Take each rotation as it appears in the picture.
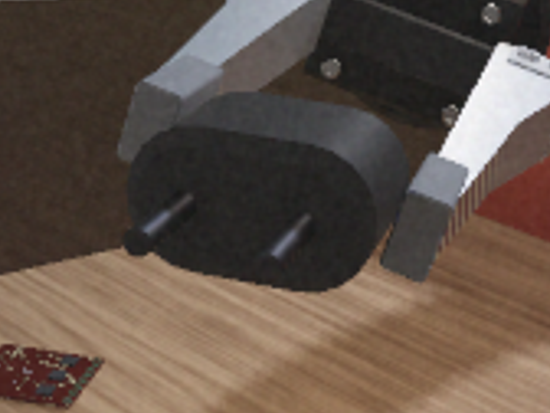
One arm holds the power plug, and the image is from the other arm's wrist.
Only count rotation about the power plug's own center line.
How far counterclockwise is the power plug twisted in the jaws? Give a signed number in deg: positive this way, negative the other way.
13.6

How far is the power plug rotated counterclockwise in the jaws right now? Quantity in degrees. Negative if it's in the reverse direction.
13.6
